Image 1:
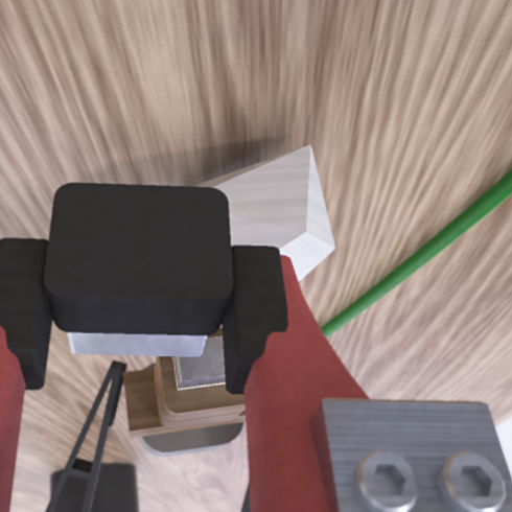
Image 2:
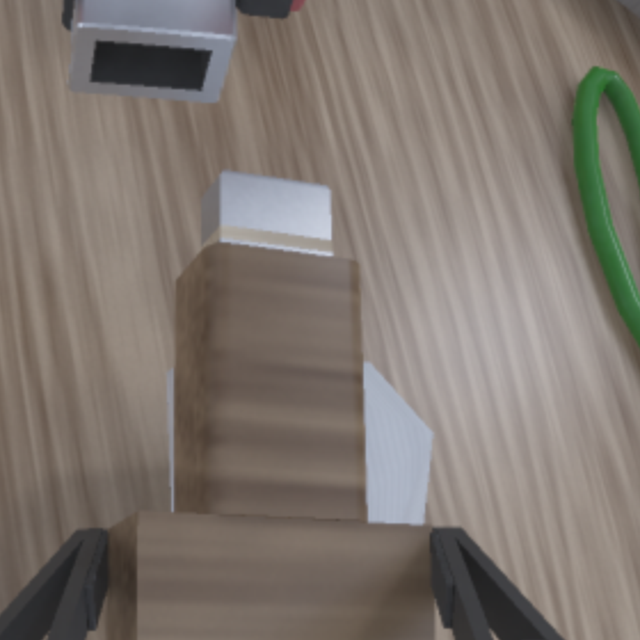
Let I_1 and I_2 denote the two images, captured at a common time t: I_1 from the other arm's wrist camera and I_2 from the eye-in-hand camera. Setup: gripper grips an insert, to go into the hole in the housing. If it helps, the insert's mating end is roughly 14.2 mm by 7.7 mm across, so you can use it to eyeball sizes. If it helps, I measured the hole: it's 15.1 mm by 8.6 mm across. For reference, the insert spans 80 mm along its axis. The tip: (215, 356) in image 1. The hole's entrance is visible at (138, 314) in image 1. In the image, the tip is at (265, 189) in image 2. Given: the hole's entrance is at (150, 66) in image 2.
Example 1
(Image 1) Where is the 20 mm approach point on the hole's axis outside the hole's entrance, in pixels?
(136, 358)
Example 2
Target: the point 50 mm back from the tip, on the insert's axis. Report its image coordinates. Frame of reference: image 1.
(192, 396)
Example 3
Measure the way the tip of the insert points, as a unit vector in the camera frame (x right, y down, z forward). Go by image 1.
[0.05, -0.40, -0.91]
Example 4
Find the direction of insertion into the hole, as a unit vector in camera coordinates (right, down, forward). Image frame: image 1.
[0.06, -0.54, -0.84]
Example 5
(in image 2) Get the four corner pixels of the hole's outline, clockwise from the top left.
(95, 40), (212, 50), (201, 91), (89, 82)
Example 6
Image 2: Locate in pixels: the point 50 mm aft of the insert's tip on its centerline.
(269, 593)
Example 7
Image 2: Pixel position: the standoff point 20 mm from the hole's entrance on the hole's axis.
(147, 191)
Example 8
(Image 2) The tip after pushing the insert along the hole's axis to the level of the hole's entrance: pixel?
(260, 77)
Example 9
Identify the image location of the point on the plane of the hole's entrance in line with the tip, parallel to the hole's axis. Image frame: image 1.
(227, 316)
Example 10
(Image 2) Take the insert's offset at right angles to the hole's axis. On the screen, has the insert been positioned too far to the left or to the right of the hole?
It has been positioned too far to the right.
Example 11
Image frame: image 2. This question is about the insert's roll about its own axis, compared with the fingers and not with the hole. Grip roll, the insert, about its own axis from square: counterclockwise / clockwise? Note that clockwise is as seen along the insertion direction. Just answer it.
clockwise
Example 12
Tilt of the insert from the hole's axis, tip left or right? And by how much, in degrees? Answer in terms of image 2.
right, 1.3 degrees
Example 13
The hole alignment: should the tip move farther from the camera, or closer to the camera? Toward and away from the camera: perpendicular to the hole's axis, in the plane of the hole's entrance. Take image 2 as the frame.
closer
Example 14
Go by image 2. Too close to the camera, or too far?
Too far.
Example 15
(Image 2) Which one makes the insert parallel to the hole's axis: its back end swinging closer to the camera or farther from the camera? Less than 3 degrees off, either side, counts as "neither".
closer
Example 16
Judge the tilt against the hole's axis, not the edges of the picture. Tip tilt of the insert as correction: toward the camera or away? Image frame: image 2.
As correction, the tip should be tilted 9.0° away from the camera.
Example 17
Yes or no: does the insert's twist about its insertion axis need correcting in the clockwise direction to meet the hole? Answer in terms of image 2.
No
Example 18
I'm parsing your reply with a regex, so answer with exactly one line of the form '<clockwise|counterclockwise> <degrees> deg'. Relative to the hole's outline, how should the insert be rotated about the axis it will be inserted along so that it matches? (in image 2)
counterclockwise 8.5 deg
